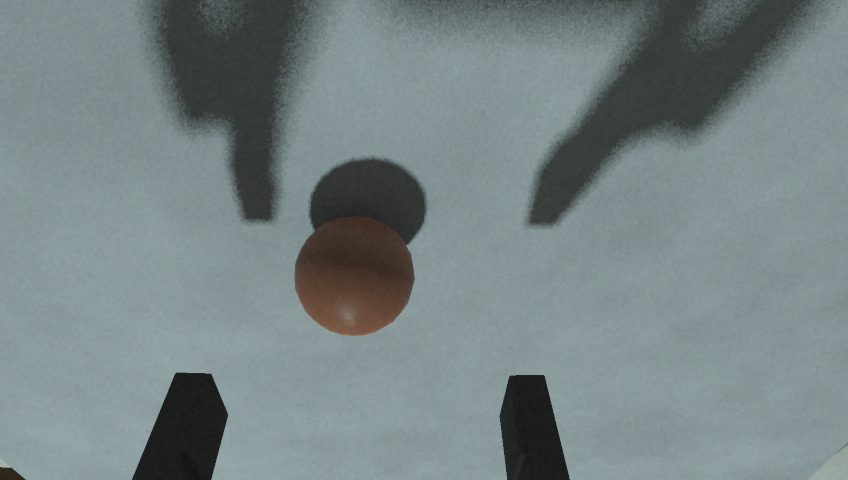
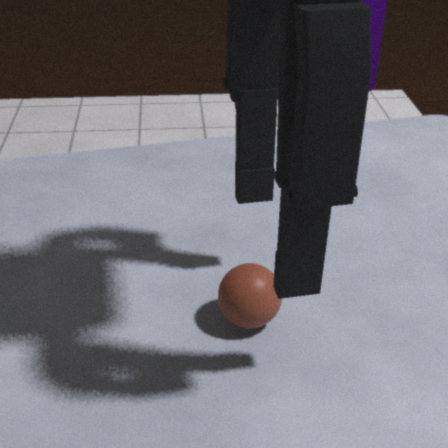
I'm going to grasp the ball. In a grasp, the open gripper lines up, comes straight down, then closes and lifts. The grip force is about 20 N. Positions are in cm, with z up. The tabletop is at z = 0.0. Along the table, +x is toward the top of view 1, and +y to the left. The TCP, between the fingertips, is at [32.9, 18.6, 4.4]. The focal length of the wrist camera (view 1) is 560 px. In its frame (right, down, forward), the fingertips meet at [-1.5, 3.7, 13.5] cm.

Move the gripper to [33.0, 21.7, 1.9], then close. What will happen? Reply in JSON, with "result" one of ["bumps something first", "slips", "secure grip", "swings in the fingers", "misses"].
{"result": "bumps something first"}

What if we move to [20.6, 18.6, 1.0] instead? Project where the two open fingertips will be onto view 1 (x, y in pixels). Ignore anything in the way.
[313, 474] and [469, 474]

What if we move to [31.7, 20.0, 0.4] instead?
[217, 298] and [439, 300]
